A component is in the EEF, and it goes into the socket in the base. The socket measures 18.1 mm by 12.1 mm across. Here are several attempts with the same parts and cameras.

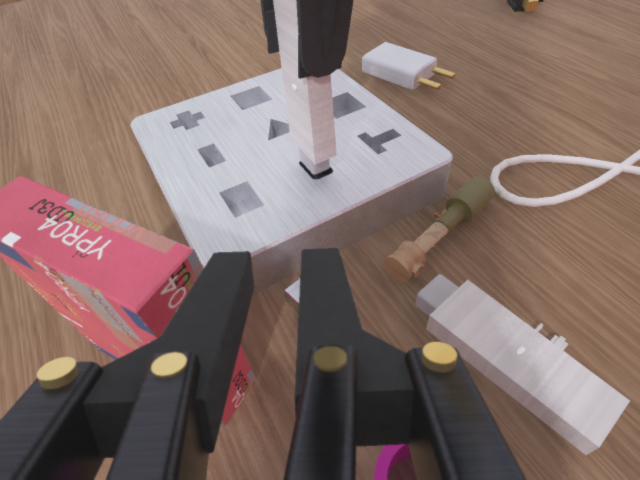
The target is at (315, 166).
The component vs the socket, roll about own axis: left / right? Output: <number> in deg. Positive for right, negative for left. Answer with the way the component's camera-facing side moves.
0
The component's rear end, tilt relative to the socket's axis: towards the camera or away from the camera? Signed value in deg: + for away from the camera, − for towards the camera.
0
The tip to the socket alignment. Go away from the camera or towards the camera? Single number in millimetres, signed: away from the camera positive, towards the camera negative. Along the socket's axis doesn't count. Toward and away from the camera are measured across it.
-0.9
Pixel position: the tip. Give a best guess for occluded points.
(314, 163)
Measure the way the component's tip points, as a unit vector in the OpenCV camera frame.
[0.06, 0.65, 0.75]
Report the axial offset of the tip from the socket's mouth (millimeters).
1.4 mm

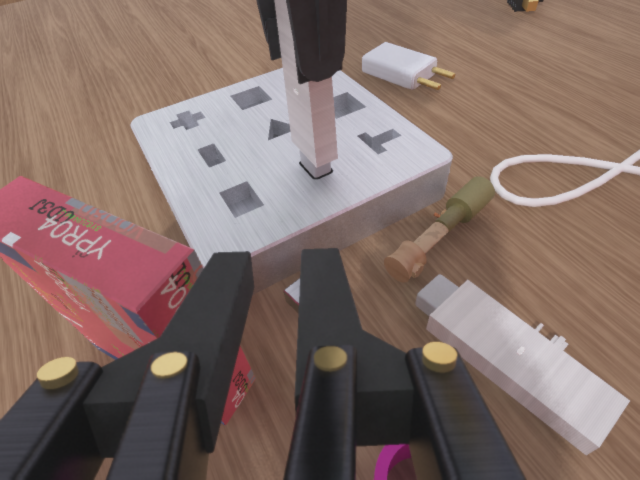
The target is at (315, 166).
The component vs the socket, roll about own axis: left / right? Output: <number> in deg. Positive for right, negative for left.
0
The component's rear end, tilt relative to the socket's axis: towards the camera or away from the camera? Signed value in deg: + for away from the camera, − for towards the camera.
0
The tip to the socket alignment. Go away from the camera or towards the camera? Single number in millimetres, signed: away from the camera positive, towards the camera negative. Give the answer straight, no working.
0.0
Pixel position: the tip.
(315, 166)
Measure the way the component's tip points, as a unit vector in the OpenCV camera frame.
[0.06, 0.65, 0.76]
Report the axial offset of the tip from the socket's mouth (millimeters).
0.1 mm

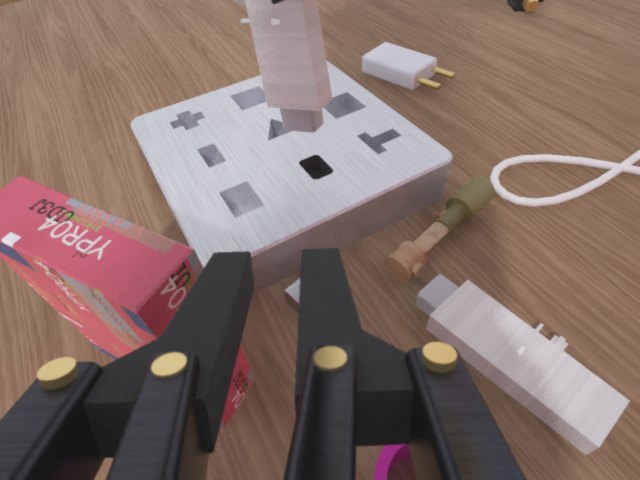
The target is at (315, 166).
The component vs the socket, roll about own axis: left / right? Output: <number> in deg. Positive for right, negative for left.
+34
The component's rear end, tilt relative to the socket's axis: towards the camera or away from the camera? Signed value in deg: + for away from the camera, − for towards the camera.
+9
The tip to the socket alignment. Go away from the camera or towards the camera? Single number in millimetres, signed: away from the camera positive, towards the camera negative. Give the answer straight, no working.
+9.3
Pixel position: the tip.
(304, 126)
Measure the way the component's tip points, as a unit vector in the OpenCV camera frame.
[0.14, 0.75, 0.64]
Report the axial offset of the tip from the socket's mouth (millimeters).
30.7 mm

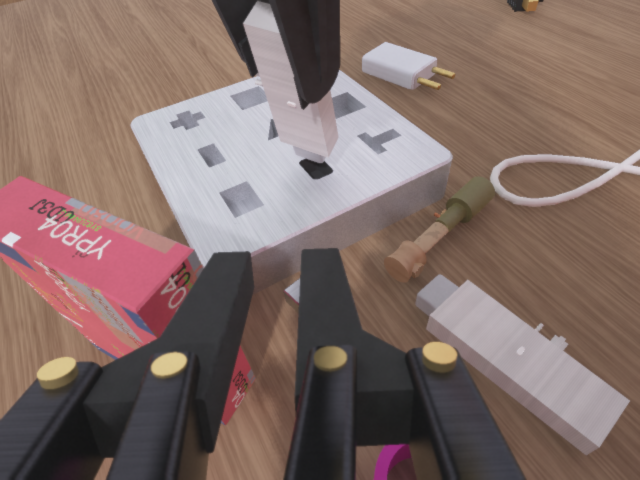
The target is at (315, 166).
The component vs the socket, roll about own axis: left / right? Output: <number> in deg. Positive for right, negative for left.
+34
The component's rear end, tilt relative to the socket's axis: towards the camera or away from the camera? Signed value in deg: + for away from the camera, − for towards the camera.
-21
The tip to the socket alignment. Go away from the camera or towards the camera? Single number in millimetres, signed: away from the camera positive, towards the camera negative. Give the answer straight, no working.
-2.3
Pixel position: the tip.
(312, 151)
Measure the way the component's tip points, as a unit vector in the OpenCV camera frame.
[0.10, 0.34, 0.94]
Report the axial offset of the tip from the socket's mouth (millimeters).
8.1 mm

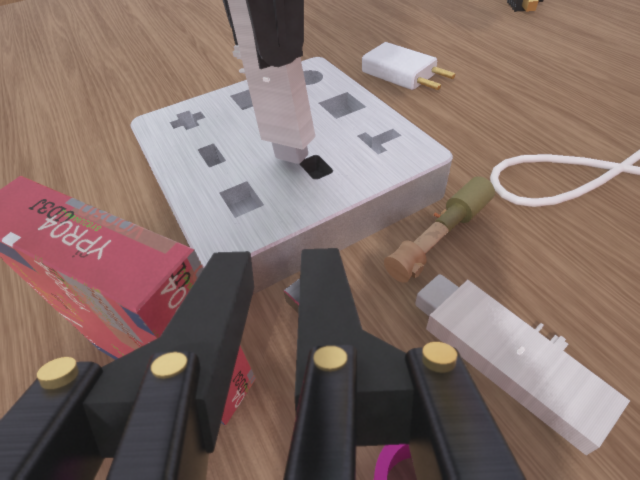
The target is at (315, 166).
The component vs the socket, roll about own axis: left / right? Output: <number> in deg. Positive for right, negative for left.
+29
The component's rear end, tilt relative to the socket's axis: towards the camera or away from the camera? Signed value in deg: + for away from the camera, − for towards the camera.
+4
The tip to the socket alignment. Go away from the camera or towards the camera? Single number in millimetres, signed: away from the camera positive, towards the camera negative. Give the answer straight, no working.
-8.1
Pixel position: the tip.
(291, 155)
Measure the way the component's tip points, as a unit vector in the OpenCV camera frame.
[0.12, 0.69, 0.71]
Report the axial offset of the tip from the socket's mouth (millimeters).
2.4 mm

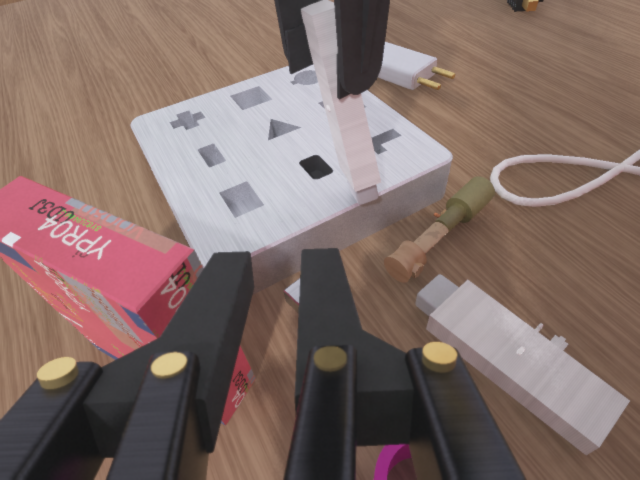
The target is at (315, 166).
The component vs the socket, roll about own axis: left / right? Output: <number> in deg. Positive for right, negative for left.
-15
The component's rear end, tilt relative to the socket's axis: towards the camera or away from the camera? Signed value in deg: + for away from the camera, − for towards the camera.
+11
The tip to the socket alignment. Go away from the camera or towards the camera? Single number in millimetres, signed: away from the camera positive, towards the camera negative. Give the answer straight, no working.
+25.5
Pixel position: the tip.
(364, 193)
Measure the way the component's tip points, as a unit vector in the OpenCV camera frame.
[0.25, 0.76, 0.60]
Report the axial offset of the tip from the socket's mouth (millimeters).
3.5 mm

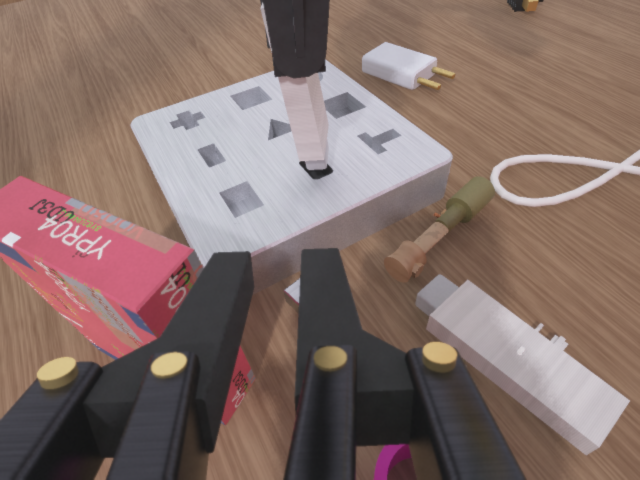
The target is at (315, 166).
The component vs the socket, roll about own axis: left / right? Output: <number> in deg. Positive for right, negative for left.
-36
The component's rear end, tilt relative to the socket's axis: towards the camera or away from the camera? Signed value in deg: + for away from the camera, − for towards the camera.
-3
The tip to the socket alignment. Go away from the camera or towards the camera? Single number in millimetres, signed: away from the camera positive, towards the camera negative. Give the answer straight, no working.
-0.6
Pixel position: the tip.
(318, 158)
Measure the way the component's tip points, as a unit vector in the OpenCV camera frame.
[0.16, 0.60, 0.78]
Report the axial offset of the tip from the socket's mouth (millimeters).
4.4 mm

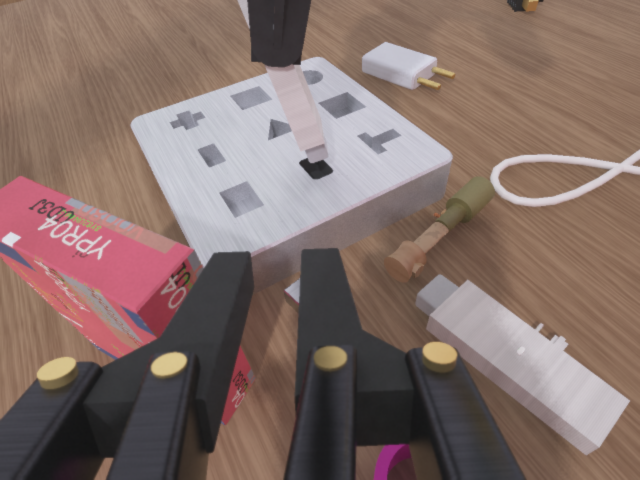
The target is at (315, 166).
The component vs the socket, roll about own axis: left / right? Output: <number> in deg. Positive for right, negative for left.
-25
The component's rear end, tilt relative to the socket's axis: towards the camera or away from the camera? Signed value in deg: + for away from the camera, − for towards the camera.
+8
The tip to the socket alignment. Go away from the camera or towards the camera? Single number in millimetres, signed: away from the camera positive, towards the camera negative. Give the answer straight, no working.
-1.1
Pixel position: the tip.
(318, 152)
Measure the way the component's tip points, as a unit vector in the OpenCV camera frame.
[0.33, 0.70, 0.64]
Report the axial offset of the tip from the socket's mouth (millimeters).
7.8 mm
